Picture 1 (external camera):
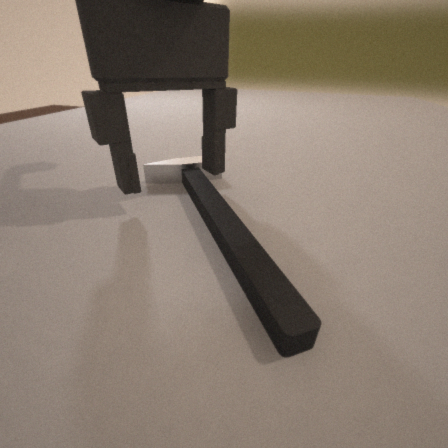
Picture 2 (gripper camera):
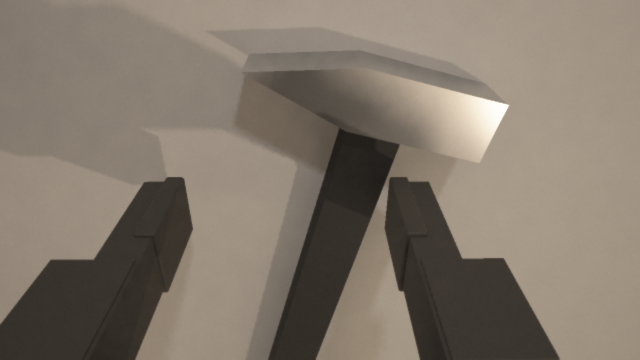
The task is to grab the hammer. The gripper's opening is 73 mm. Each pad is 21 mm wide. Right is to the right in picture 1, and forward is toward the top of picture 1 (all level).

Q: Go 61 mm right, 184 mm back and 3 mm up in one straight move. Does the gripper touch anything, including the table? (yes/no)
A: no
